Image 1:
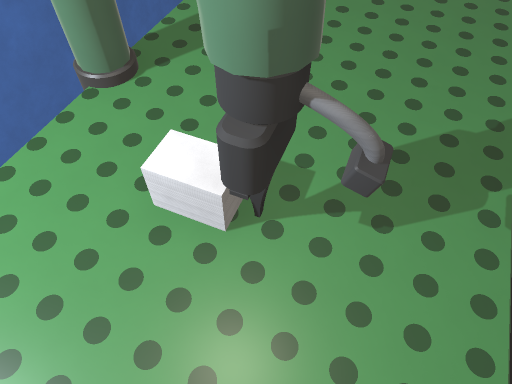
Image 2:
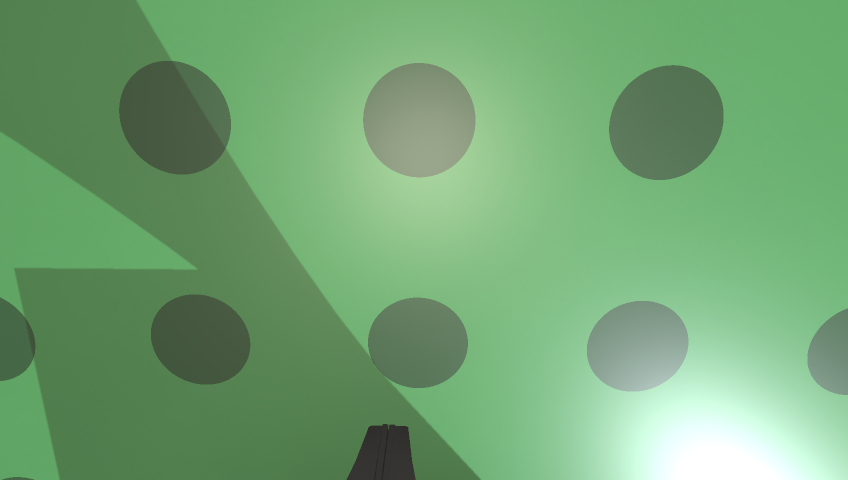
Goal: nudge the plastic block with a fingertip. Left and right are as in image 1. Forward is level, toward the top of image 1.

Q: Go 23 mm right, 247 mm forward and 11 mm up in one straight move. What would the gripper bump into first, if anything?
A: Nothing
